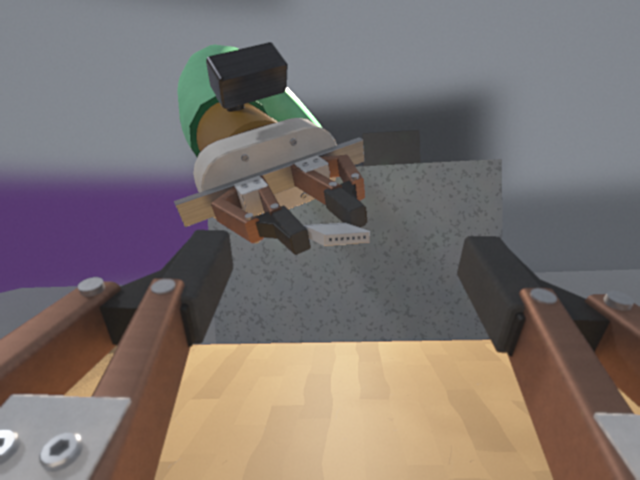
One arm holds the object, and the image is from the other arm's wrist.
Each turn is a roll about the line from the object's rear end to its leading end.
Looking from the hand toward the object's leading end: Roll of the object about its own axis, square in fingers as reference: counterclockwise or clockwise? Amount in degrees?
18° counterclockwise
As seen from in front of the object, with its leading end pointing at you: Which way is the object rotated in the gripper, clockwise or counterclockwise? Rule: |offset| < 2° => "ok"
clockwise
